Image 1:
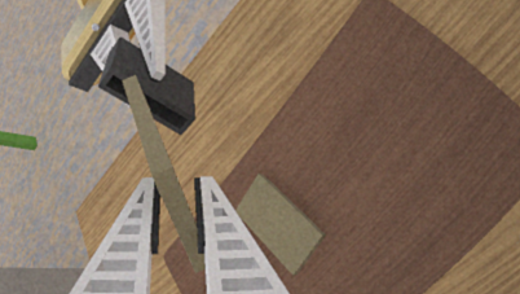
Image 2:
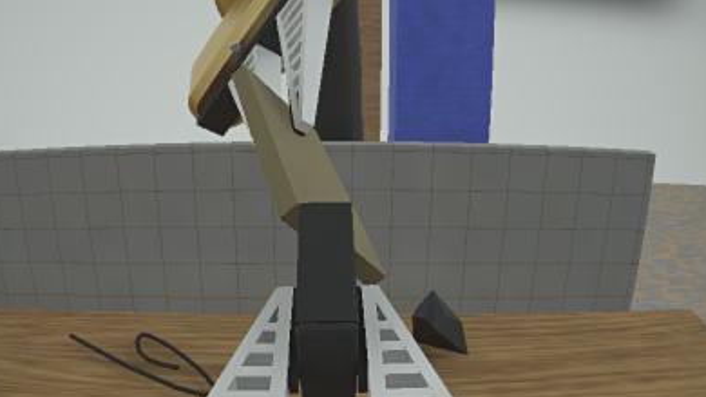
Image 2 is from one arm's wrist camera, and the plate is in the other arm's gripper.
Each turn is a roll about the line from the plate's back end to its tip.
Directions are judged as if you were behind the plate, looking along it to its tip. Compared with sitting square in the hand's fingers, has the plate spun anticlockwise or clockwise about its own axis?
anticlockwise

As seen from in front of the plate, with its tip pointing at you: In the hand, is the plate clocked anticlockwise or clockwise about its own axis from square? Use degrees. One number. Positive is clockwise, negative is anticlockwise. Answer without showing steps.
17.8

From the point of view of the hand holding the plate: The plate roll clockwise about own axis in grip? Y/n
no
